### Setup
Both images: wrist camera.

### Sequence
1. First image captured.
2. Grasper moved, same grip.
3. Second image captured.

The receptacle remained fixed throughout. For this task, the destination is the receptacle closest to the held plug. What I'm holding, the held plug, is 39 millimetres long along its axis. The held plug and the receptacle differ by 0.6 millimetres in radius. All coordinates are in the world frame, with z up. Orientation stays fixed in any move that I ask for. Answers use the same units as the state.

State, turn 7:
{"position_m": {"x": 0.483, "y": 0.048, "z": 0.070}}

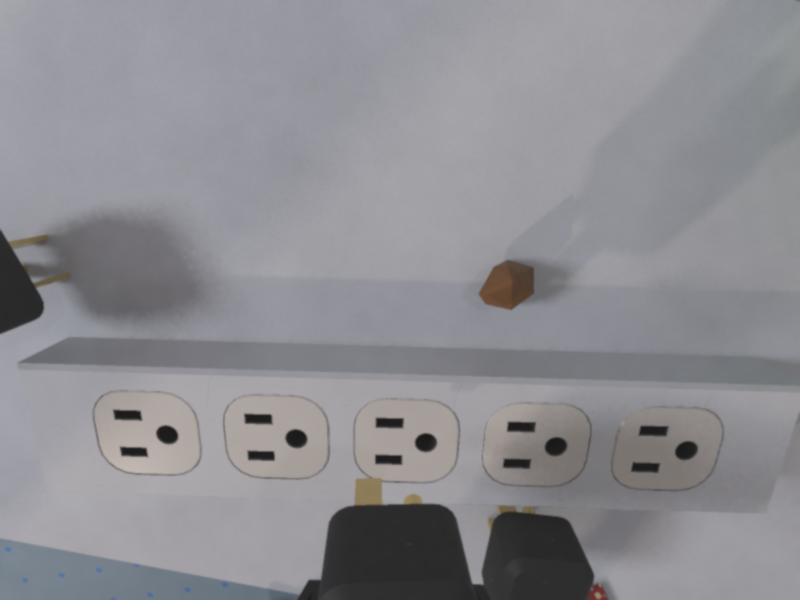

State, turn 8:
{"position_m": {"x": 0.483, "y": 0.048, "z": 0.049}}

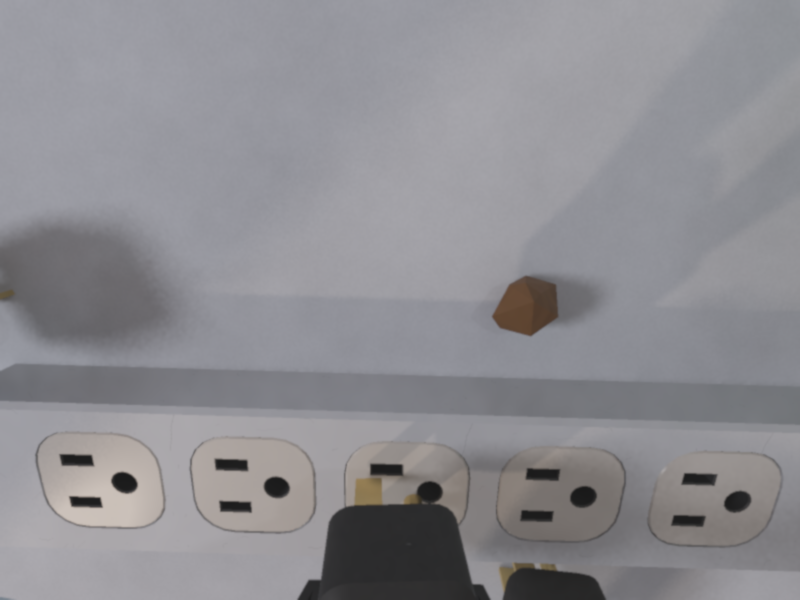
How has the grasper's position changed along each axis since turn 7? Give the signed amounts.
{"x": 0.000, "y": 0.000, "z": -0.021}

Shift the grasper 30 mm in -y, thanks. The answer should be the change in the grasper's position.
{"x": 0.000, "y": -0.030, "z": 0.000}

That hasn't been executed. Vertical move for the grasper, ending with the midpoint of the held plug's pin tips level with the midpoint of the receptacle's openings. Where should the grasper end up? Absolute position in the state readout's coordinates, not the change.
{"x": 0.483, "y": 0.048, "z": 0.047}
